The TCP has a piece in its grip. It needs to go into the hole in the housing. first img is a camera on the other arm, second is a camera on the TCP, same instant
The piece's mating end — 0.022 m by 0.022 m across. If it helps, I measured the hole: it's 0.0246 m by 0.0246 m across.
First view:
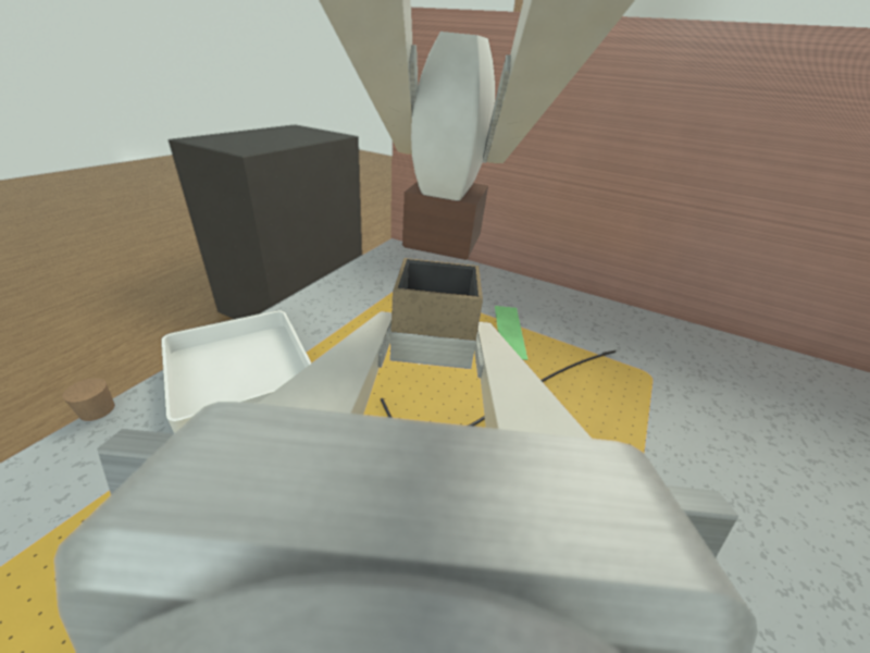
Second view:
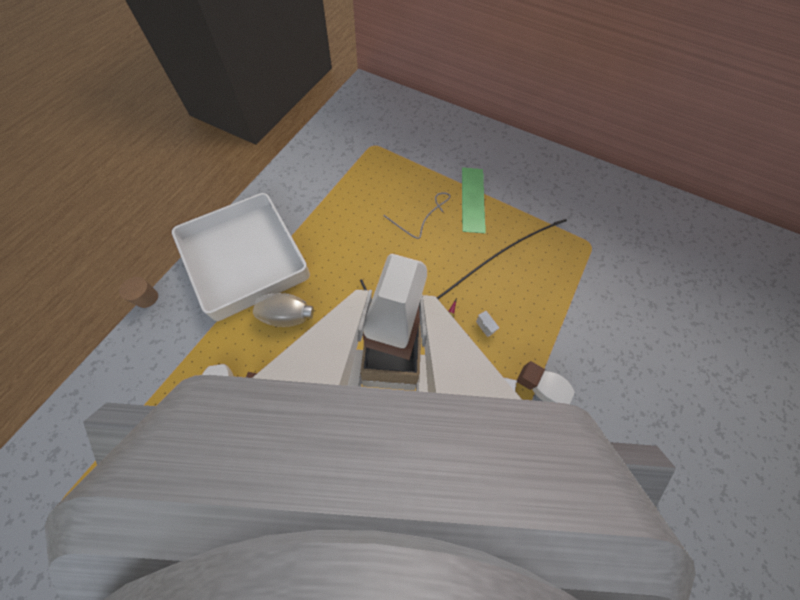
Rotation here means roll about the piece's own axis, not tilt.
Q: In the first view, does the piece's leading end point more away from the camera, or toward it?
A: Away

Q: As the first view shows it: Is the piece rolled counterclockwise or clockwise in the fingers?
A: Clockwise
